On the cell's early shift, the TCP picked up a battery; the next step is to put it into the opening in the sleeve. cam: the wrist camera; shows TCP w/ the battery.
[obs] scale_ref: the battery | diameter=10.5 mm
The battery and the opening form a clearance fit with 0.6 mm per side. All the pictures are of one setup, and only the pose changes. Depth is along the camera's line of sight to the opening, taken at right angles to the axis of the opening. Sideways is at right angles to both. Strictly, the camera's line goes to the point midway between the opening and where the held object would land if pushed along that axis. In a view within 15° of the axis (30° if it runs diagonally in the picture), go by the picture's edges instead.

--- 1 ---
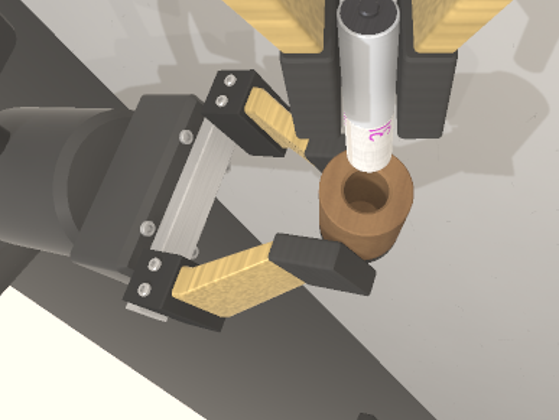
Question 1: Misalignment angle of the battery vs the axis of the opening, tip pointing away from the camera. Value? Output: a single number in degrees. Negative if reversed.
-7

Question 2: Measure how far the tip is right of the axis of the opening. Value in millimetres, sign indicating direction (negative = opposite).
-1

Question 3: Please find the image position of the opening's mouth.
(366, 189)

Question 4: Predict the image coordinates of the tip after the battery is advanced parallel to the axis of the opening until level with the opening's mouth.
(365, 173)

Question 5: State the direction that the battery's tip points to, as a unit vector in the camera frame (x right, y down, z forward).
[0.00, 0.39, 0.92]

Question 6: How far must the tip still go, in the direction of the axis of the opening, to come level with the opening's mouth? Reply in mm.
13 mm

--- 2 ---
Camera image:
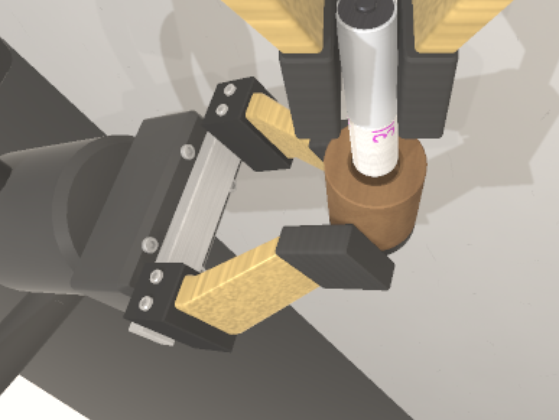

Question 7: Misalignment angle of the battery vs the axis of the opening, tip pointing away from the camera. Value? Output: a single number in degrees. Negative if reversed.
-3

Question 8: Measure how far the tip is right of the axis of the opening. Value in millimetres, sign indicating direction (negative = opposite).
0

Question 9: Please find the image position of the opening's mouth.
(375, 161)

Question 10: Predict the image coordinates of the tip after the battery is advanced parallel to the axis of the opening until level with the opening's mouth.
(375, 159)

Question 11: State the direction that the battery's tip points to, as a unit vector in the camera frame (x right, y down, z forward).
[0.04, 0.44, 0.90]

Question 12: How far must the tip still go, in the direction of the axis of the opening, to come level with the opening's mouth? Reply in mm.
1 mm

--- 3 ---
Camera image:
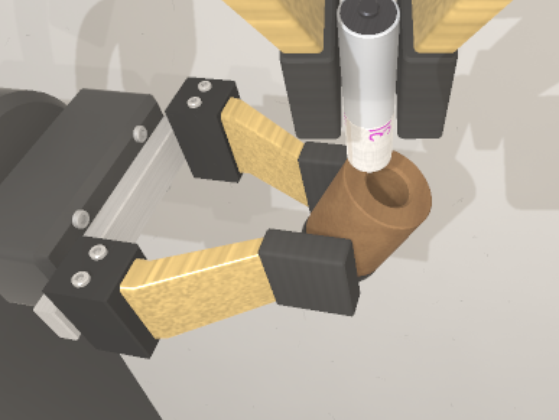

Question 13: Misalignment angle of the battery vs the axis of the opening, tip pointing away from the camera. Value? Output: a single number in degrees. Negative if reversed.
21

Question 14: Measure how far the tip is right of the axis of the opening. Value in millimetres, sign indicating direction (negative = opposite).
-8

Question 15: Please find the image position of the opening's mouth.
(389, 185)

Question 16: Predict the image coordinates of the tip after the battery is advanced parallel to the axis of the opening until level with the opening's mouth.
(359, 166)

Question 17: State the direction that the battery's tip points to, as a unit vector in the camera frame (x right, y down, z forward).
[0.00, 0.39, 0.92]

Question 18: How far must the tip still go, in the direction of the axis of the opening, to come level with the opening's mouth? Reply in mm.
5 mm

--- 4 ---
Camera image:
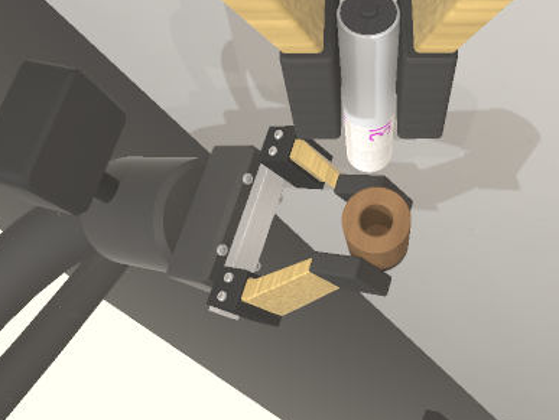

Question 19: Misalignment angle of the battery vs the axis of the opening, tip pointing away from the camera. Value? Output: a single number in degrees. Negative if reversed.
-7

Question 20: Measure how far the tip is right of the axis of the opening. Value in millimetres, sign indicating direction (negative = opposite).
0

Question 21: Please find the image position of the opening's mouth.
(376, 219)

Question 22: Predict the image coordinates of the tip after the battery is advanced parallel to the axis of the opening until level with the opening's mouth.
(376, 232)

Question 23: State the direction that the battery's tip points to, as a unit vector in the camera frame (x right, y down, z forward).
[0.00, 0.39, 0.92]

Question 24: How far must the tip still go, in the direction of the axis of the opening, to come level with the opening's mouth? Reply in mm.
67 mm

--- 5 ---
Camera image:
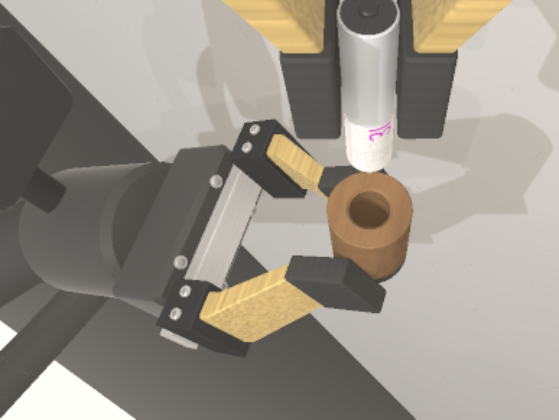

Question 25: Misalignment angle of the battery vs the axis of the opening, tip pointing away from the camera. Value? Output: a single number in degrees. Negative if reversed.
0

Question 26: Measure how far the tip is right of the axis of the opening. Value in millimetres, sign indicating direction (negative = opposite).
0

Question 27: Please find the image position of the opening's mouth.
(369, 208)

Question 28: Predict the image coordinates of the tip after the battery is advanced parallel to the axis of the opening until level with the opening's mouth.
(369, 208)

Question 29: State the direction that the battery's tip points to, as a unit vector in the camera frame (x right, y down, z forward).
[0.00, 0.39, 0.92]

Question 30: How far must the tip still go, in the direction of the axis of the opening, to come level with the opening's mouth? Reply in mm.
29 mm

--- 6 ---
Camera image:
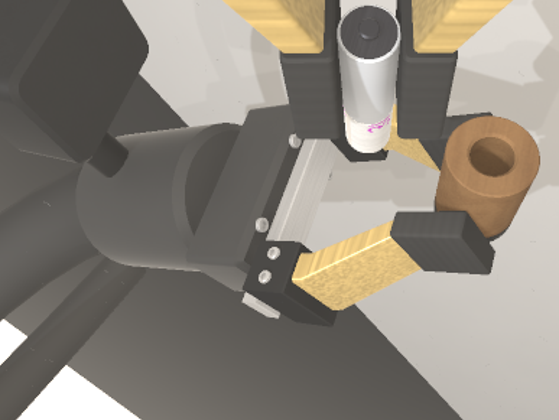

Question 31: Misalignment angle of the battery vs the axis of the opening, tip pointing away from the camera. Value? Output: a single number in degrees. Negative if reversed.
12

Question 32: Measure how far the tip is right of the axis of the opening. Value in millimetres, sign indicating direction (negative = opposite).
-31

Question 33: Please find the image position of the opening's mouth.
(492, 154)

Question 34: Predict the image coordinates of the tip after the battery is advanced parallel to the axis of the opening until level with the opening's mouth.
(368, 158)

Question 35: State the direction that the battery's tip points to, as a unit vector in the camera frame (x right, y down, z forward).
[-0.01, 0.19, 0.98]

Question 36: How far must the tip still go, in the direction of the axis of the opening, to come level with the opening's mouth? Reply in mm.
11 mm
